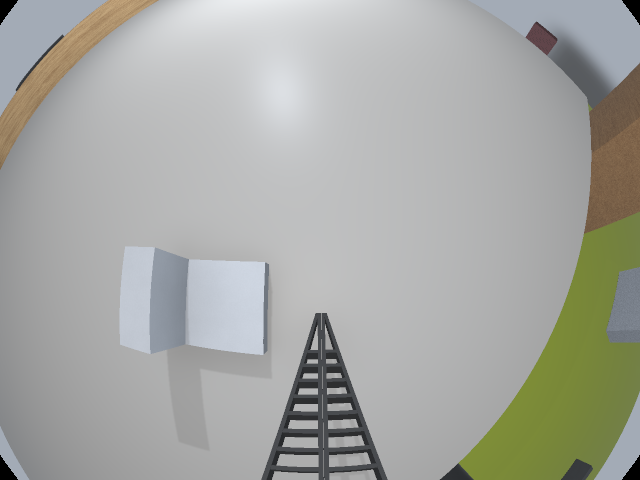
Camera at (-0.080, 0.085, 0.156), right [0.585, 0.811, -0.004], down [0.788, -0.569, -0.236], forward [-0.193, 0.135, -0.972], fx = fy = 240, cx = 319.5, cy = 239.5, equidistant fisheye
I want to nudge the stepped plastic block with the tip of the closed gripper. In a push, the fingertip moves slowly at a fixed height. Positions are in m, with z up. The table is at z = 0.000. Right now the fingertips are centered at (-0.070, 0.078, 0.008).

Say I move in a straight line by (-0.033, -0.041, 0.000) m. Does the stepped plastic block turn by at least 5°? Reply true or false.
false

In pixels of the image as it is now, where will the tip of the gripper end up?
(238, 308)

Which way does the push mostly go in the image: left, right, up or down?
left

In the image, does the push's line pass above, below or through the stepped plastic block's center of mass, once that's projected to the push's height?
Through it

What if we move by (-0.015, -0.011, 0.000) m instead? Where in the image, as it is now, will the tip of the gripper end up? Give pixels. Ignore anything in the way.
(292, 306)

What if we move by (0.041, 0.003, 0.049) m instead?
(383, 392)
